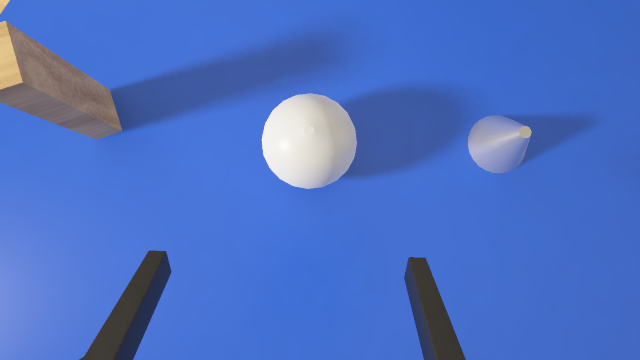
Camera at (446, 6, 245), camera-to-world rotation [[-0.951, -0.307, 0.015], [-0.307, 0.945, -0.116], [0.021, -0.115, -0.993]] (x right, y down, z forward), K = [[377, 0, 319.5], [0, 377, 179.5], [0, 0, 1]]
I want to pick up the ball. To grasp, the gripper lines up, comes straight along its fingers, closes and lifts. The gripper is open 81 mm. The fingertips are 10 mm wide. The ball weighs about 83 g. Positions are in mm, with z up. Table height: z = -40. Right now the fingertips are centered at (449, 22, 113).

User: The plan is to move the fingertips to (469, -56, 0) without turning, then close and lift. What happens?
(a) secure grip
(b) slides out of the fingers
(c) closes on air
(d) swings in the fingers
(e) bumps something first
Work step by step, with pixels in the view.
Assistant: Open fingertips: (246, 122) and (368, 126)
Their height above the table: 40 mm
Way in: clear.
The fingers overlap it by 31 mm from their tips.
Width at the pads: 60 mm
Once gripped, the pads press on it about 15° from head-on.
Weight: about 83 g
Center of mass: (309, 141)
The pads can hold that.
Answer: a

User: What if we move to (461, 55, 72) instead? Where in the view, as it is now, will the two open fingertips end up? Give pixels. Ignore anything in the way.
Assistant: (153, 317) and (337, 321)

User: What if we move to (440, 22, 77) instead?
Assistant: (221, 260) and (406, 265)

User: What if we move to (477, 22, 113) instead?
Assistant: (92, 237) and (330, 243)

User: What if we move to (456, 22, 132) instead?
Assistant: (122, 261) and (399, 268)
